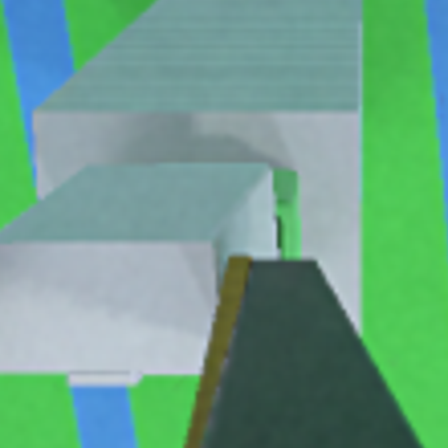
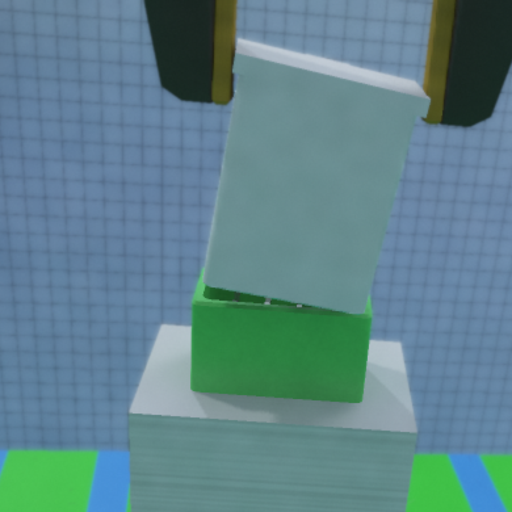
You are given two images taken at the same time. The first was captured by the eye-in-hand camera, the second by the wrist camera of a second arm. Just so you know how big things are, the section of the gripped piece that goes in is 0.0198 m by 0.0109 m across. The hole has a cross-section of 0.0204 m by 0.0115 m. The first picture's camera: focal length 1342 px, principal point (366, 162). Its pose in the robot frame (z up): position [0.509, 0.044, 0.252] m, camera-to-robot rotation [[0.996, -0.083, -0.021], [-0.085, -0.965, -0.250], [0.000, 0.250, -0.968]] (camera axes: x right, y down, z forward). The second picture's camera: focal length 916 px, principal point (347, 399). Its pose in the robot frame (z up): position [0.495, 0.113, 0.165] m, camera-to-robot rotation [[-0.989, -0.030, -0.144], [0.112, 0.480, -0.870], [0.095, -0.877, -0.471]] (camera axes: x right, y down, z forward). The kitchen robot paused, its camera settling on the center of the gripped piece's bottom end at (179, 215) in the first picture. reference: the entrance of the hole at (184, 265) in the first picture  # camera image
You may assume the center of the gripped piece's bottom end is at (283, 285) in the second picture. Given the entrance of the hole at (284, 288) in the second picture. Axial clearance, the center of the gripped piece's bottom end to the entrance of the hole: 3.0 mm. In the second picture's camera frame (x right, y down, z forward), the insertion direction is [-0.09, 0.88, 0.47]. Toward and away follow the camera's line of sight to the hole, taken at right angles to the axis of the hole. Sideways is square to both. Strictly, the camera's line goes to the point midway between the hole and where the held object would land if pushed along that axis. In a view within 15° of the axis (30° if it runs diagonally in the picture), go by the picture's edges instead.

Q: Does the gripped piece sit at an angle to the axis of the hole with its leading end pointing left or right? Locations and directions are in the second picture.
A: left

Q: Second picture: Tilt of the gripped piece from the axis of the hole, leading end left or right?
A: left

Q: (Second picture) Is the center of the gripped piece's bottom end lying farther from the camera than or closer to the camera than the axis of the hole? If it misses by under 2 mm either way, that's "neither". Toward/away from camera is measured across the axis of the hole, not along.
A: closer

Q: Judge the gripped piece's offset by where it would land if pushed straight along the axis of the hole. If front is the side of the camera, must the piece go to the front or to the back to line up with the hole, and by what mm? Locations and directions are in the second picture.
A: To the back, 6 mm.

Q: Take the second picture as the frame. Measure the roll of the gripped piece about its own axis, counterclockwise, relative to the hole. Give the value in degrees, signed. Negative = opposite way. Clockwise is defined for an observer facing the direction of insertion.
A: 3

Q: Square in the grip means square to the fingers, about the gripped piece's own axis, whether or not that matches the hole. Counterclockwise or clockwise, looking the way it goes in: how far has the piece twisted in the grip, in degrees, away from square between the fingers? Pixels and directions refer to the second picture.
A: counterclockwise, 3 degrees

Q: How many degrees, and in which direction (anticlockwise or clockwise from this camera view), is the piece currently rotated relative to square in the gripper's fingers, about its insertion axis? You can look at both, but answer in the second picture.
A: 3°, anticlockwise
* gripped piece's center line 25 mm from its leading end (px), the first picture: (97, 303)
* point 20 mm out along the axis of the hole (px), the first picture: (155, 338)
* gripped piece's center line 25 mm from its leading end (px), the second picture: (328, 79)
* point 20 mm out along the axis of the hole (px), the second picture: (294, 134)
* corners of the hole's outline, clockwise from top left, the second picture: (211, 266), (359, 278), (363, 311), (201, 298)
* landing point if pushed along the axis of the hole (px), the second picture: (282, 307)
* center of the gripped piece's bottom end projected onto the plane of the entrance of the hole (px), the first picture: (183, 206)

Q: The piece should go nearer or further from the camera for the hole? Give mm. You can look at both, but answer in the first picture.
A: Further, 6 mm.
